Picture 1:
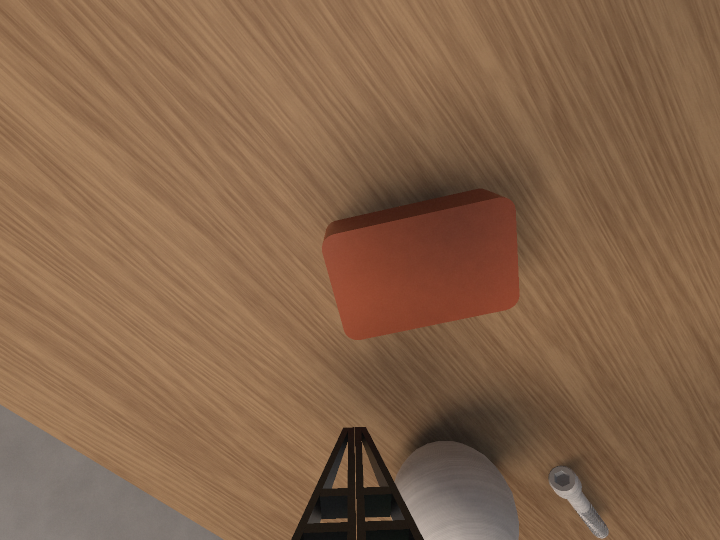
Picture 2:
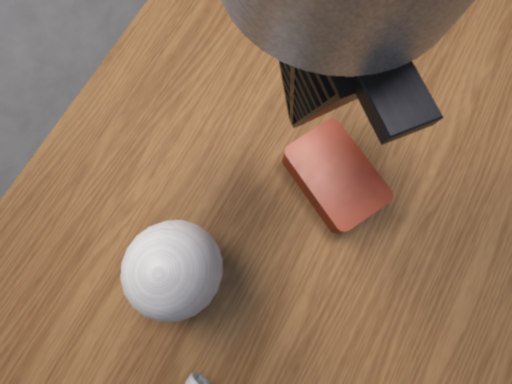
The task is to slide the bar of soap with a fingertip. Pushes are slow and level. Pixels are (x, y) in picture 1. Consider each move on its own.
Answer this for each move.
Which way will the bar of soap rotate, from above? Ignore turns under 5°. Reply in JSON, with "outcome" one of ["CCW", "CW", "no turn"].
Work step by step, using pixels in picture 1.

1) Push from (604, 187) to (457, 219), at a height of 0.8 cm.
Center of mass: (419, 264)
Looking along the push, its line passes 1.7 cm right of the center of mass.
Pushing on the right turns it counterclockwise.
Answer: {"outcome": "CCW"}

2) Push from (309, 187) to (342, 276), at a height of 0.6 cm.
Center of mass: (419, 264)
Looking along the push, its line passes 3.8 cm right of the center of mass.
Pushing on the right turns it counterclockwise.
Answer: {"outcome": "CCW"}

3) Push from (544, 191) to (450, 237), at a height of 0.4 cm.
Center of mass: (419, 264)
Looking along the push, its line passes 0.2 cm right of the center of mass.
That leaves almost no lever to turn it.
Answer: {"outcome": "no turn"}

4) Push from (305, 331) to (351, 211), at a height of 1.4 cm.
Center of mass: (419, 264)
Looking along the push, its line passes 4.0 cm left of the center of mass.
Pushing on the left turns it clockwise.
Answer: {"outcome": "CW"}

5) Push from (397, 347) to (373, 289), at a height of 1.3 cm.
Center of mass: (419, 264)
Looking along the push, its line passes 2.6 cm left of the center of mass.
Pushing on the left turns it clockwise.
Answer: {"outcome": "CW"}
